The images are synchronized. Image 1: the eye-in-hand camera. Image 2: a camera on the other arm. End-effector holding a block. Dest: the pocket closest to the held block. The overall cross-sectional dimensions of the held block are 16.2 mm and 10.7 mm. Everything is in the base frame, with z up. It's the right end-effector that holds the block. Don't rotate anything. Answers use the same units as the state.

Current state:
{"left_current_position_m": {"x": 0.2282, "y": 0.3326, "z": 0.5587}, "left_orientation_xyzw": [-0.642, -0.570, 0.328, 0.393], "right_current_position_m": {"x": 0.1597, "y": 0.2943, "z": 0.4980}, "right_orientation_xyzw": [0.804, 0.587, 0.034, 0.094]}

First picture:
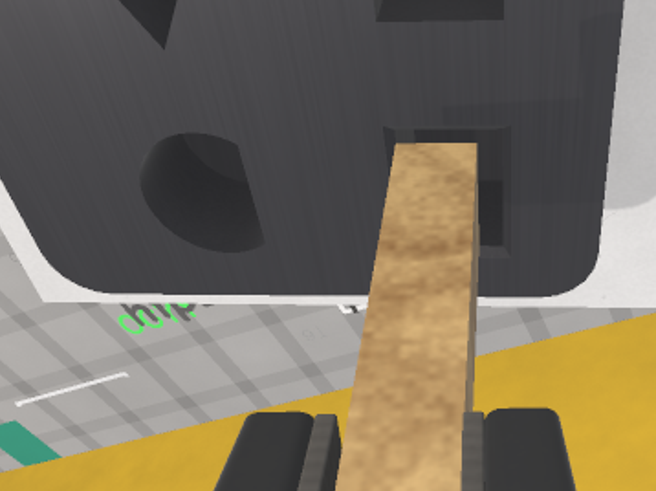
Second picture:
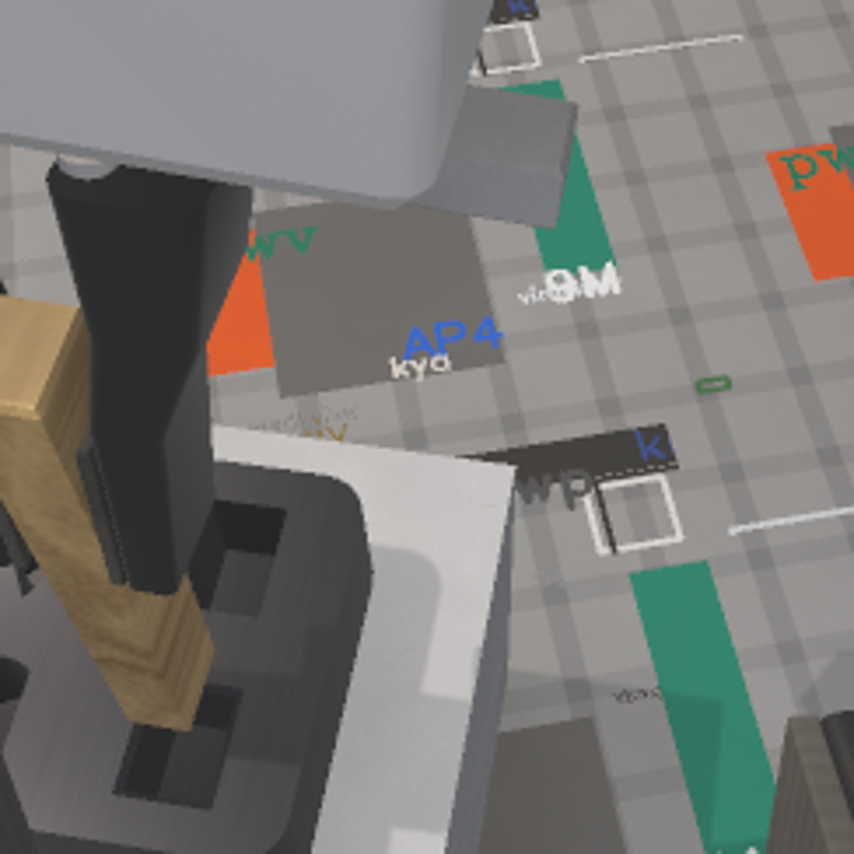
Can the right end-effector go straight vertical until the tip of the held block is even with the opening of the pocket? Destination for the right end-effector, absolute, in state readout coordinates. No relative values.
{"x": 0.1597, "y": 0.2943, "z": 0.4893}

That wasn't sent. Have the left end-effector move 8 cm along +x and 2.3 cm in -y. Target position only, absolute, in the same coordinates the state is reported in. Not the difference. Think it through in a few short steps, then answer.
Now at {"x": 0.2282, "y": 0.3326, "z": 0.5587}
Move by {"x": 0.0800, "y": -0.0230, "z": 0.0000}
x: 0.2282 + 0.0800 = 0.3082
y: 0.3326 - 0.0230 = 0.3096
z: 0.5587 + 0.0000 = 0.5587
So: {"x": 0.3082, "y": 0.3096, "z": 0.5587}
